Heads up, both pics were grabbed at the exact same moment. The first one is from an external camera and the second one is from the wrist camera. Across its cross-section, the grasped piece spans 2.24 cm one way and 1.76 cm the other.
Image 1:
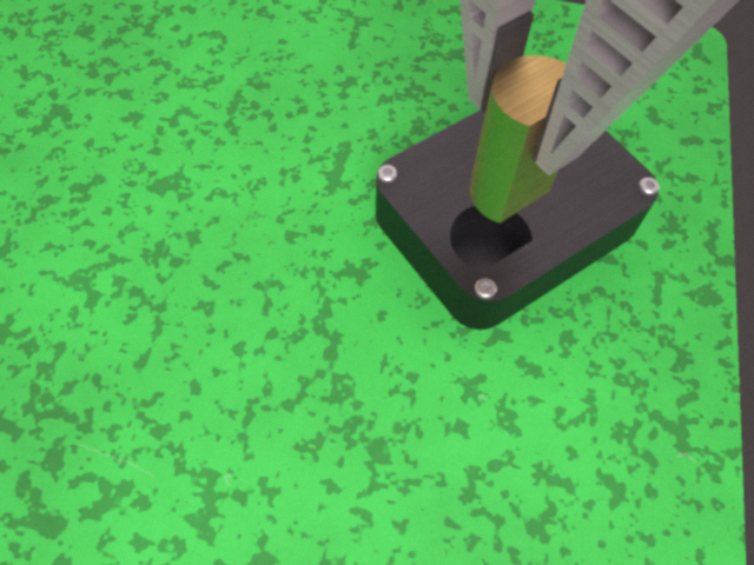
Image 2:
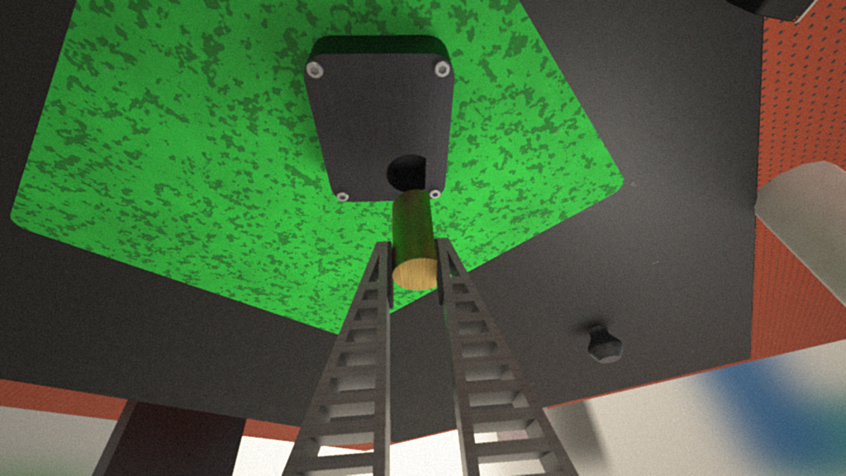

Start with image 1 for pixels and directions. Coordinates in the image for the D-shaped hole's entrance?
(491, 237)
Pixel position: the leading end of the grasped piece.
(509, 191)
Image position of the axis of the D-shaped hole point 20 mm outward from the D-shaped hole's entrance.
(502, 199)
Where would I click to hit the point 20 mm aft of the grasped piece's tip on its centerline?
(524, 143)
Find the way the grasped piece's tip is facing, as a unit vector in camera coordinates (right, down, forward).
[-0.02, 0.48, 0.87]
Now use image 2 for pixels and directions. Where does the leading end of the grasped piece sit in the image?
(415, 207)
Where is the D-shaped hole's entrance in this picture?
(410, 174)
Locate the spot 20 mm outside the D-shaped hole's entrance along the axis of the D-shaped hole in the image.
(412, 200)
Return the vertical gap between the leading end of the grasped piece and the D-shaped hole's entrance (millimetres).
25
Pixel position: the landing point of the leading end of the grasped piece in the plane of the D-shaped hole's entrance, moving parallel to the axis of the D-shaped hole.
(413, 173)
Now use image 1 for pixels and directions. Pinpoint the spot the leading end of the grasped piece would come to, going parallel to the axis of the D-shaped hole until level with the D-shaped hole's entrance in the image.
(494, 240)
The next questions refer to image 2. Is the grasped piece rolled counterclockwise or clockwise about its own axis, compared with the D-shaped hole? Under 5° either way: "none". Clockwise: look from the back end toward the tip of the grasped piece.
none
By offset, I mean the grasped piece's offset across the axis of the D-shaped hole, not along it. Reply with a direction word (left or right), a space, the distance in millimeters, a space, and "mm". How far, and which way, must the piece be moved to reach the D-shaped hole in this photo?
left 1 mm
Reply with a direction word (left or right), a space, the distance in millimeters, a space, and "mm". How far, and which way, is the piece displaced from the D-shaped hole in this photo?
right 1 mm
